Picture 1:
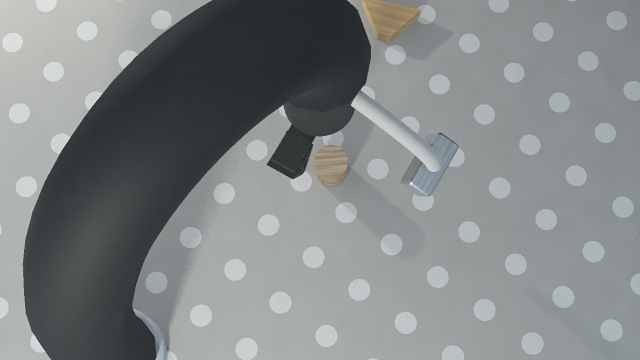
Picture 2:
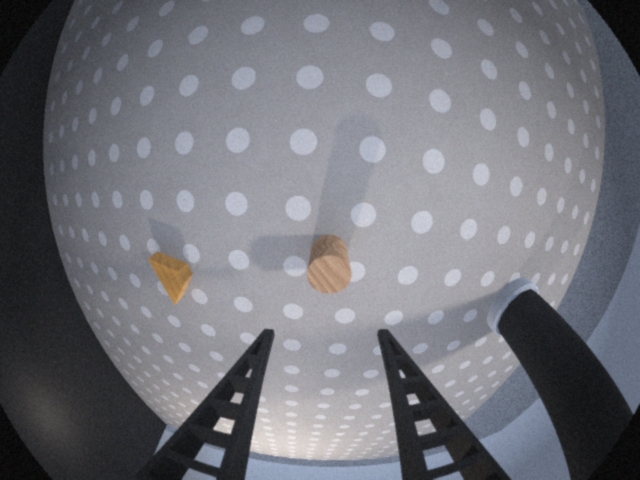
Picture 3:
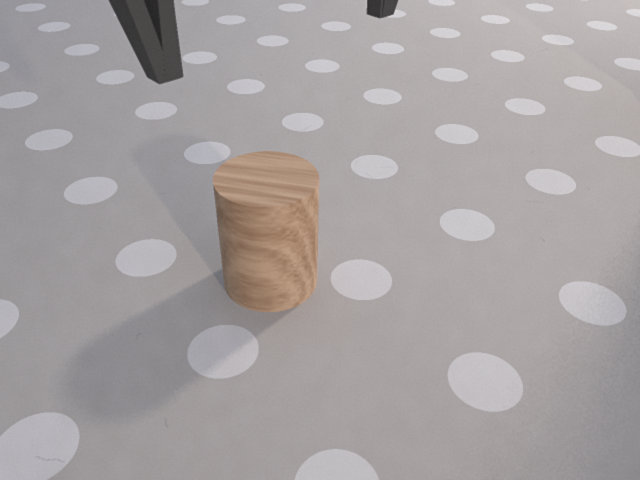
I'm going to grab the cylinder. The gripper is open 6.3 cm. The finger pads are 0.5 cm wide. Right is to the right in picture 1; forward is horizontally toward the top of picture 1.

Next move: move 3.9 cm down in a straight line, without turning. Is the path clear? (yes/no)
yes
